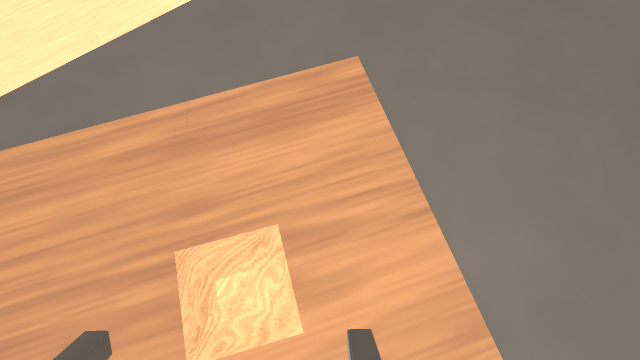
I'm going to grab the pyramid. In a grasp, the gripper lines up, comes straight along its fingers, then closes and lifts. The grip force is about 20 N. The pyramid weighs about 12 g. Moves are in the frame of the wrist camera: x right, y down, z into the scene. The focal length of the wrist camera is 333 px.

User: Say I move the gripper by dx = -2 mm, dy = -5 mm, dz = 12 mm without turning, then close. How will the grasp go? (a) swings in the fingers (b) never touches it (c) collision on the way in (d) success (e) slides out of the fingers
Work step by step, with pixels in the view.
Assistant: Open fingertips: (123, 315) and (338, 313)
Their height above the table: 20 mm
Way in: clear.
Between the pads: nothing. They close 3 mm short of it.
Answer: b

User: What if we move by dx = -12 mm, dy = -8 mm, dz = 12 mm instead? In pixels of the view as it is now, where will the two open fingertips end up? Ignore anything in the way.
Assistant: (99, 307) and (314, 305)
